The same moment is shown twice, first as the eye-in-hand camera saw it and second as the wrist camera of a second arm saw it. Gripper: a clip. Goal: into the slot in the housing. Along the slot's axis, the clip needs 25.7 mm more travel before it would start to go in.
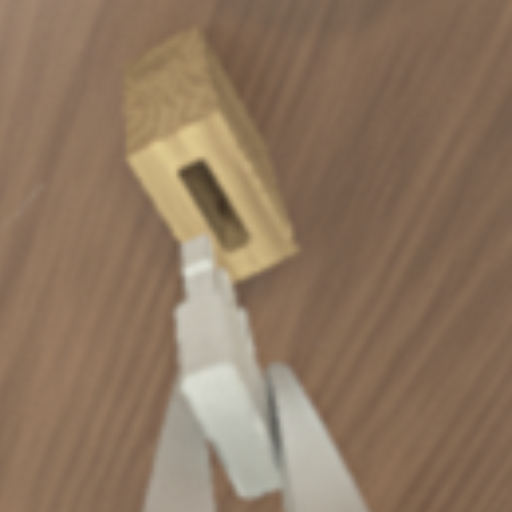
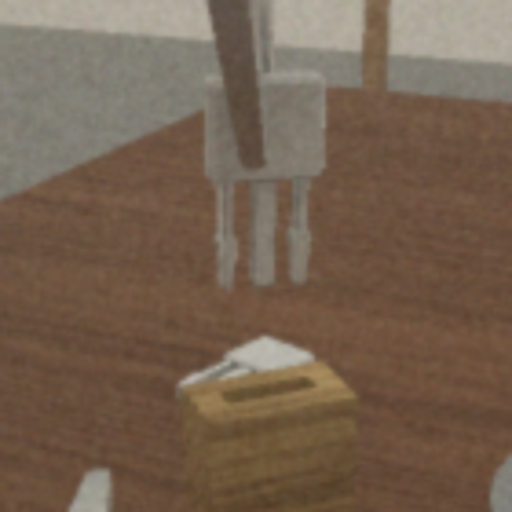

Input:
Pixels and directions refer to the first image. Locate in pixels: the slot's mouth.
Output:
(215, 207)
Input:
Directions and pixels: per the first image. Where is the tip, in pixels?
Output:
(214, 281)
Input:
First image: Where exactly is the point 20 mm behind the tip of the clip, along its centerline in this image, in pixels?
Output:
(223, 341)
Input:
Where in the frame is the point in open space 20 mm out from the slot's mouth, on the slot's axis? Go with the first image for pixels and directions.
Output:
(224, 257)
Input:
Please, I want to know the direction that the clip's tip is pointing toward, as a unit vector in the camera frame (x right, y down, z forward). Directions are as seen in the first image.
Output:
[-0.03, -0.52, 0.85]
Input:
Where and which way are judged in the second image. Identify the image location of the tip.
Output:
(261, 282)
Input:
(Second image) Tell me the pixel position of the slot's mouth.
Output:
(268, 389)
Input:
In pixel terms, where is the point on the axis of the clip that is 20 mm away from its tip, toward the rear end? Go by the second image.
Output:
(263, 196)
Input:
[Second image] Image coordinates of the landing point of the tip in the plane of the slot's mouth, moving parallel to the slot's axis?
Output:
(262, 384)
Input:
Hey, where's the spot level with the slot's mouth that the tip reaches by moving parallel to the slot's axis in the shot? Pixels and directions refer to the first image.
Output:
(203, 214)
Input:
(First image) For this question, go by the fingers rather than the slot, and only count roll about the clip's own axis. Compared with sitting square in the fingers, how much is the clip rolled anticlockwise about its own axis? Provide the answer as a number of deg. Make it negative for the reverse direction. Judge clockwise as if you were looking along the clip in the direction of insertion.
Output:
24
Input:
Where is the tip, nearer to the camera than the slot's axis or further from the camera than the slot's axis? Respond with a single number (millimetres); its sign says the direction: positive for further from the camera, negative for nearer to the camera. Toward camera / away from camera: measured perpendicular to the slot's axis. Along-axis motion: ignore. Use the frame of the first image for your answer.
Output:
1
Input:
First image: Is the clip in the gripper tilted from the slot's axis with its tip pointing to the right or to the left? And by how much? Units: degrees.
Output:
0 deg
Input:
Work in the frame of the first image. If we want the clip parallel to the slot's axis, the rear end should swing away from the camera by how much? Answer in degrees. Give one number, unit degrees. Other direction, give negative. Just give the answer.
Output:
2
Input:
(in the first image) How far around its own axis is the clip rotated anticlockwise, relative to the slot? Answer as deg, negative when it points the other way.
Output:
-5
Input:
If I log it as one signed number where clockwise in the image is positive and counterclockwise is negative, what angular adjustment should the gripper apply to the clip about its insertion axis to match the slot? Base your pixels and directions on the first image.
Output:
-5°
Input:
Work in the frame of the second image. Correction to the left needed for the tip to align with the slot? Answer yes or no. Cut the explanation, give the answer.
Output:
no
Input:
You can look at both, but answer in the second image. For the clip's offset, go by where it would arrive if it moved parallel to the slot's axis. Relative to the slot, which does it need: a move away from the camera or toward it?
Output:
toward
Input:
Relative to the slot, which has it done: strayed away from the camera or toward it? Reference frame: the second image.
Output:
away
